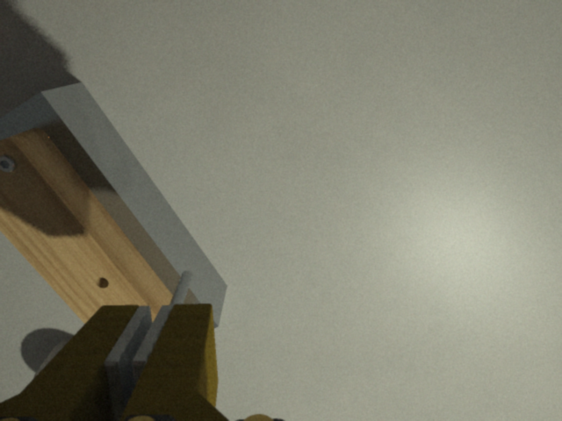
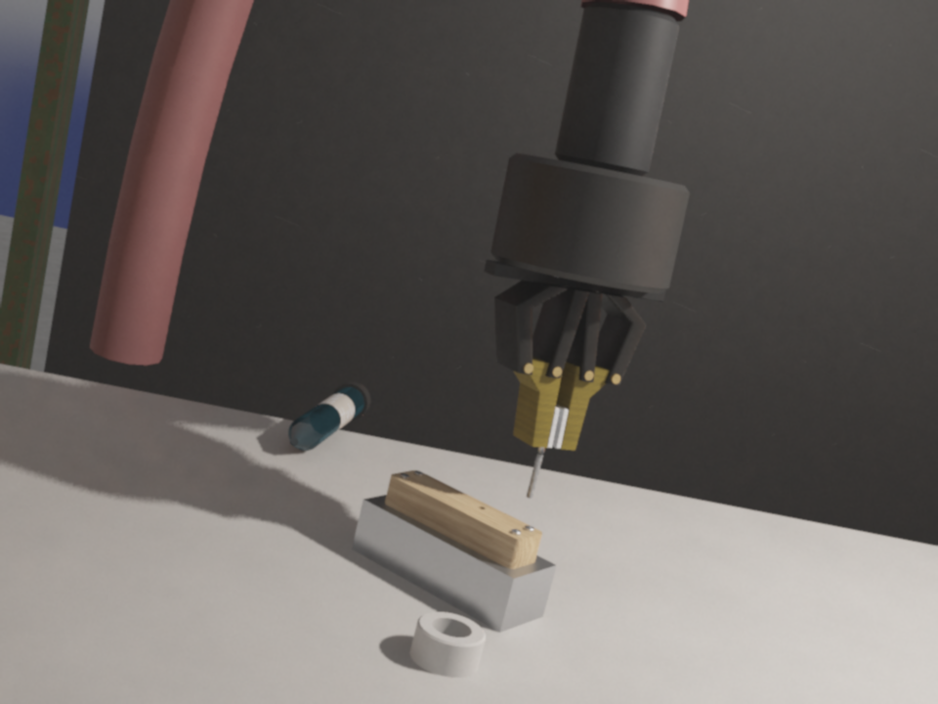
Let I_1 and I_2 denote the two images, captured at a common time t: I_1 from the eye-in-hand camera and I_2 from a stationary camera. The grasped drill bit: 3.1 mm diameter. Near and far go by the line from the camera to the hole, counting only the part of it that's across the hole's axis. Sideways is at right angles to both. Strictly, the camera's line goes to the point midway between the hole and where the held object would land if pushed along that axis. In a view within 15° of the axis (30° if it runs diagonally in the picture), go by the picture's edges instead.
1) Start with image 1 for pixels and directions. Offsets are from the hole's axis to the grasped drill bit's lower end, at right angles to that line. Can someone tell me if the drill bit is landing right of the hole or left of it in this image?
It's landing right of it.
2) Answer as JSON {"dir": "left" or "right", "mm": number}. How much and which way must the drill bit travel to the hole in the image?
{"dir": "left", "mm": 19.9}
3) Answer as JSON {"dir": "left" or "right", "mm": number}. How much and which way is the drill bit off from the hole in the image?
{"dir": "right", "mm": 19.9}
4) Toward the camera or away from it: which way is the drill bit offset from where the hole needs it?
Toward
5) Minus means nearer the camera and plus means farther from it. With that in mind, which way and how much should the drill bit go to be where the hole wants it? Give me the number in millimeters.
+18.9 mm
